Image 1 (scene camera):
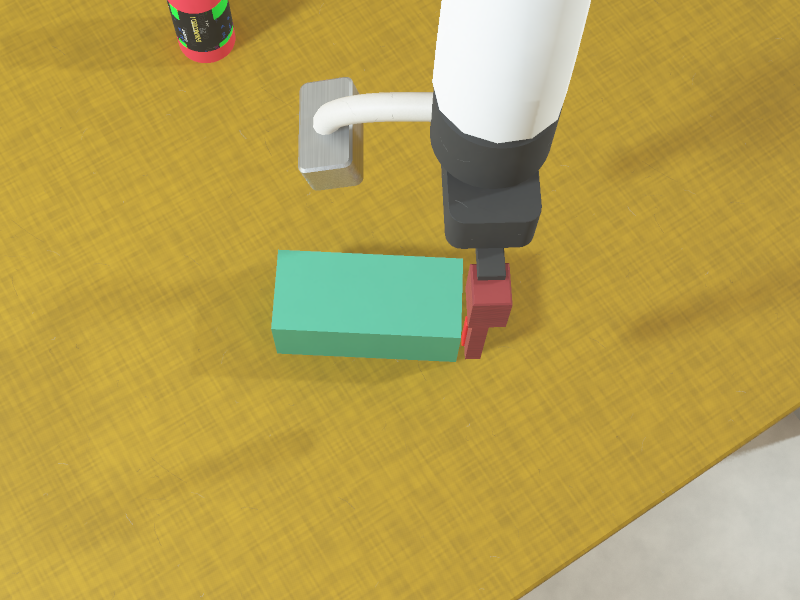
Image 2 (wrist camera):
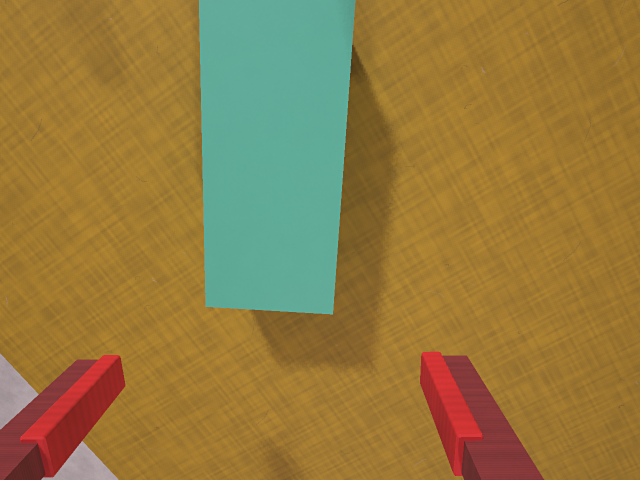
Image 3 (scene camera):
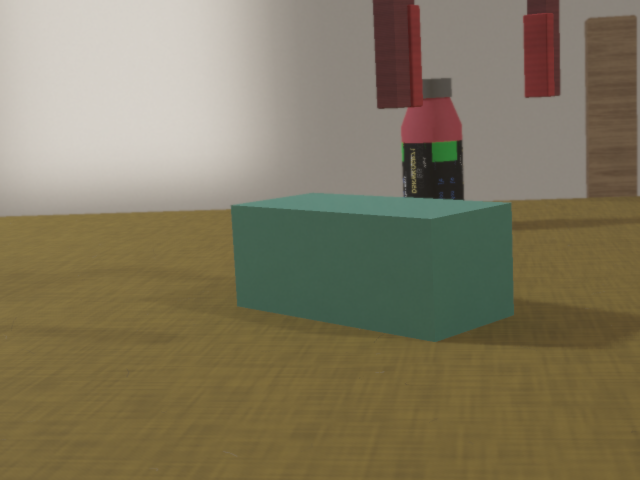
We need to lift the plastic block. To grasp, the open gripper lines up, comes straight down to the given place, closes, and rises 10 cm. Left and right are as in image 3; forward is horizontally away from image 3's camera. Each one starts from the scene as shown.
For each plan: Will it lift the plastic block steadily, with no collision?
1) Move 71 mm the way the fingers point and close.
Yes.
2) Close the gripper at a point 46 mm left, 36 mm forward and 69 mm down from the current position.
Yes.
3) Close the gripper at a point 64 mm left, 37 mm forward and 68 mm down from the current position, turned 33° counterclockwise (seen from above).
No.
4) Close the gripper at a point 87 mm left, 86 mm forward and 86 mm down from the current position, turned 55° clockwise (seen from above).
No.
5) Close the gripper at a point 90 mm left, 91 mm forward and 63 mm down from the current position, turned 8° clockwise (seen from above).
No.
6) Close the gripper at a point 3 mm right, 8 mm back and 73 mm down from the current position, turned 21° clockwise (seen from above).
No.
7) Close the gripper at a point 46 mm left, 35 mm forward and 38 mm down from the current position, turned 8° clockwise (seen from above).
No.
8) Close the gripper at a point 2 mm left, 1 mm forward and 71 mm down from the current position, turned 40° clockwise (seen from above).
No.
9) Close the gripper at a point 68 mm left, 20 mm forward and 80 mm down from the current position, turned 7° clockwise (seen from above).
No.
